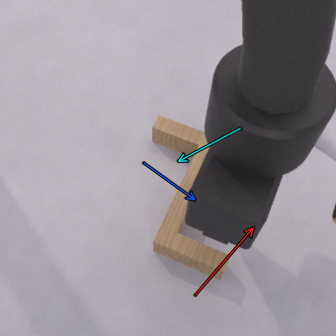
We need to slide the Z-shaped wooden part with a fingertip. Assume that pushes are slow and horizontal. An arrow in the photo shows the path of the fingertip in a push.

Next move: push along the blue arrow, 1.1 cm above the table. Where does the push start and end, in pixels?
From [143, 162] to [194, 199]

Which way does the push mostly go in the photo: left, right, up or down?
right

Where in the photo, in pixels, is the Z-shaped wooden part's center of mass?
[187, 193]

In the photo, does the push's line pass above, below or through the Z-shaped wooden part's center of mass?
Through it

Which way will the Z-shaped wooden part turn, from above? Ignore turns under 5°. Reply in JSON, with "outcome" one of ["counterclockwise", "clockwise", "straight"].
{"outcome": "straight"}
